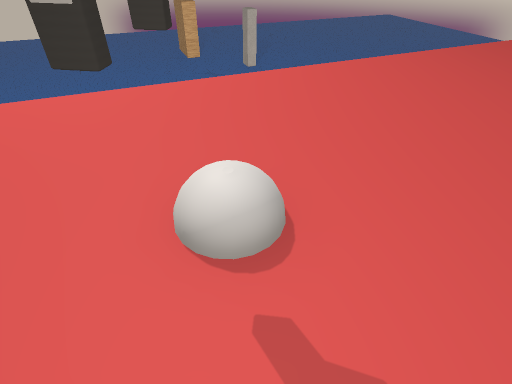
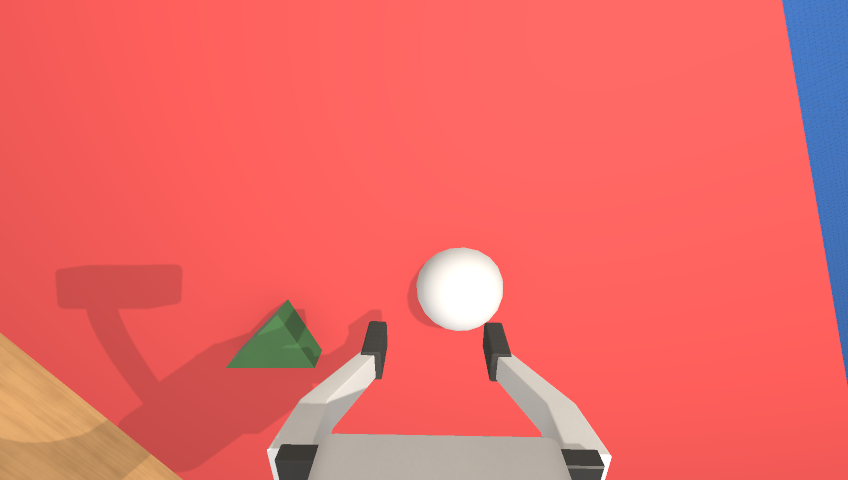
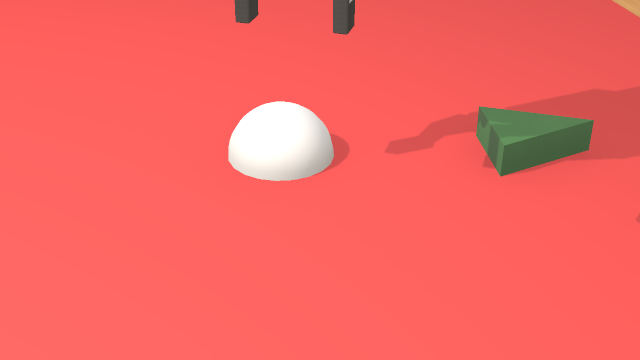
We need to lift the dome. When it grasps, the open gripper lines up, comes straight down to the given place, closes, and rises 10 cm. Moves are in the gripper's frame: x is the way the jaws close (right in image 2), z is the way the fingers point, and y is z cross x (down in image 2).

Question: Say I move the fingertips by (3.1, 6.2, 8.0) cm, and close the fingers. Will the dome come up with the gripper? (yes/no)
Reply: no

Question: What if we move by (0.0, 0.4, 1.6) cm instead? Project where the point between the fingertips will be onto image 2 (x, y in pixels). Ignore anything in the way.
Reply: (434, 320)

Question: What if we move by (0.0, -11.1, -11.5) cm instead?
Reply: (467, 101)

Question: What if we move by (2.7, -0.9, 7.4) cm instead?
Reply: (473, 255)

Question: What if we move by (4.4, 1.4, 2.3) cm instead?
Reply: (512, 330)
